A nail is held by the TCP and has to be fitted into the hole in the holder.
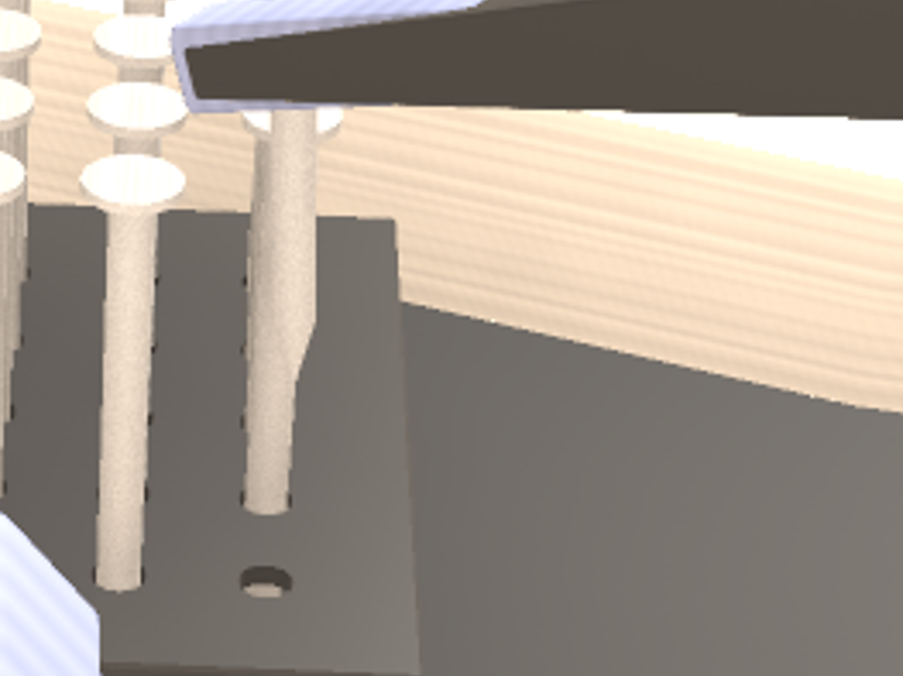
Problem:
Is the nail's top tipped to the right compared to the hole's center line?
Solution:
no
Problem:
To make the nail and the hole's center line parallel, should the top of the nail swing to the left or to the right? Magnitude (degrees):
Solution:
right, 3°
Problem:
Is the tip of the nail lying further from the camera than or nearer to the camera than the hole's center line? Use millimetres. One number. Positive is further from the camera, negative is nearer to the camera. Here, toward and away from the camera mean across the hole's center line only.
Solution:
3
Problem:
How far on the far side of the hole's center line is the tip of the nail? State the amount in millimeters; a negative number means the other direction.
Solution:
3
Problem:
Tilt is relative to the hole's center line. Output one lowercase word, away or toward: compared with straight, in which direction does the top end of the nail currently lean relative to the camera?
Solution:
away
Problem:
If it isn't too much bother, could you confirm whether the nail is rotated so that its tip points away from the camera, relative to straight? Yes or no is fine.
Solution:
No
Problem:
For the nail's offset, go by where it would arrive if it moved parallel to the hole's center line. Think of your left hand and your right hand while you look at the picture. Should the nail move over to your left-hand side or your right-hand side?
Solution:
It should move over to the left-hand side.
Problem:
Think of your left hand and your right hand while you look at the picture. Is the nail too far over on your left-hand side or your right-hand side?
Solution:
It's too far over on the right-hand side.
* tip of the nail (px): (292, 379)
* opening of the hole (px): (265, 581)
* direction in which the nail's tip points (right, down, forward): [0.03, 0.83, 0.56]
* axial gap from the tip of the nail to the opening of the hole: 19 mm
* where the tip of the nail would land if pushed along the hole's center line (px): (279, 565)
